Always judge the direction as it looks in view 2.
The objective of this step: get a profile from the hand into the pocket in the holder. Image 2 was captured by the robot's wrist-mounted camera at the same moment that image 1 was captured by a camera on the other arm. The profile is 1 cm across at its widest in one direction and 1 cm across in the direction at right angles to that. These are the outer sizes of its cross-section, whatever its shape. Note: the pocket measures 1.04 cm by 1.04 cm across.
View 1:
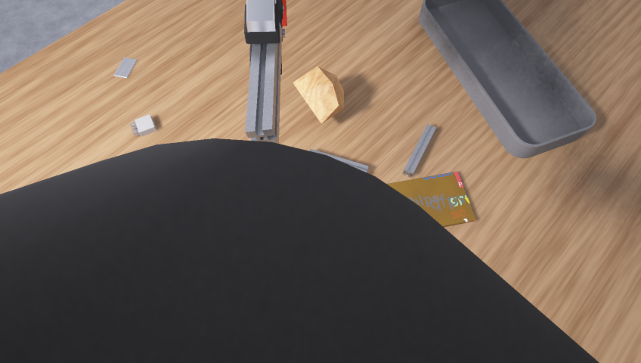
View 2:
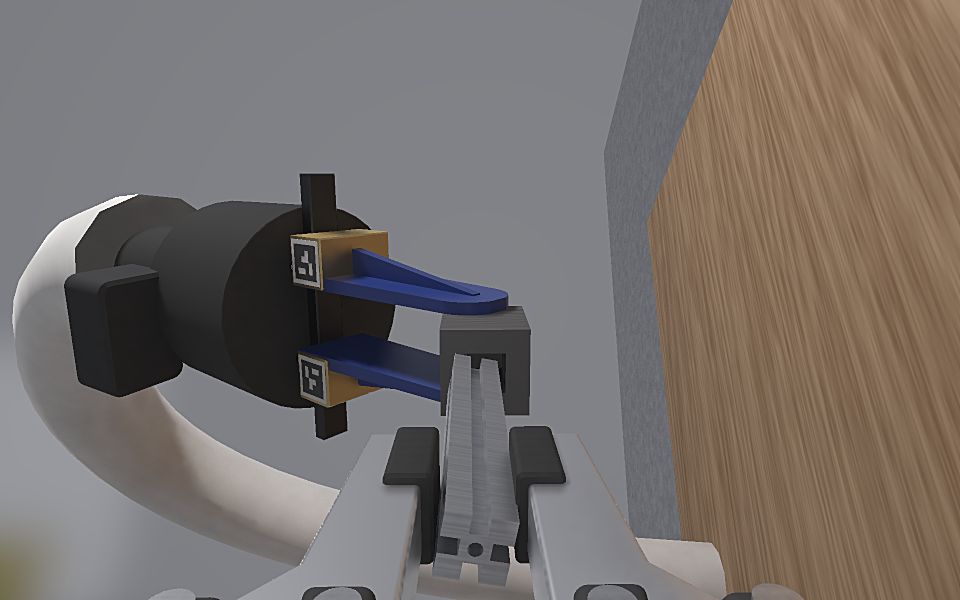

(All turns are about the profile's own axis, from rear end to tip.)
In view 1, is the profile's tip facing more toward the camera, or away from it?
toward
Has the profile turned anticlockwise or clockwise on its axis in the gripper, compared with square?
clockwise
